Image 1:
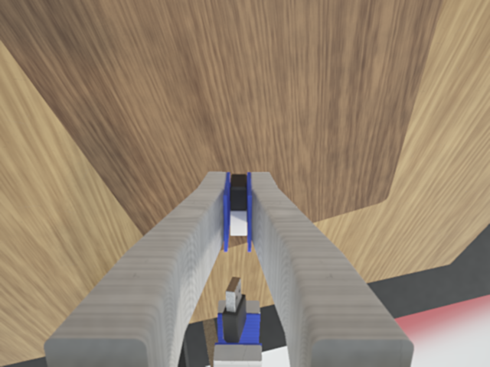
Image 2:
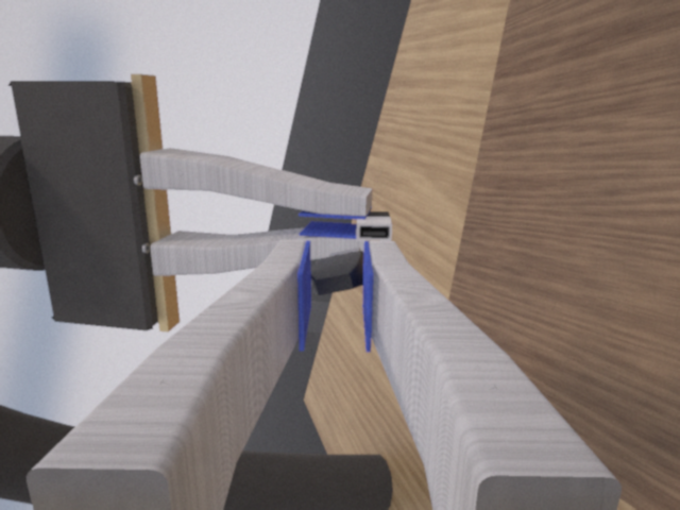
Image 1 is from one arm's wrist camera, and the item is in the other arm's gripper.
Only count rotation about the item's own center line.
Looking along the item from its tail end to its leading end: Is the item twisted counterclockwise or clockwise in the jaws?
Counterclockwise
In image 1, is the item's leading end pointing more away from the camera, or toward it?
Toward
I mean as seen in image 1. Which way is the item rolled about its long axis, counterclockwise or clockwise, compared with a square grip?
Clockwise
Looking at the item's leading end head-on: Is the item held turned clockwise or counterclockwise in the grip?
Clockwise
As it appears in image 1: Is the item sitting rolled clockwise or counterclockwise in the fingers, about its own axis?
Clockwise
